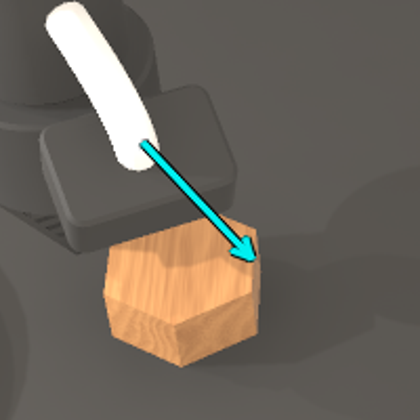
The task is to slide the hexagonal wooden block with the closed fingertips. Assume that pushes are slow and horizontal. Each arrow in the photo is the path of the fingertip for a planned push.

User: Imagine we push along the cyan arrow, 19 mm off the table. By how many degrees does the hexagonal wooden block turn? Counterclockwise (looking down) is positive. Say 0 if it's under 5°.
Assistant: -43
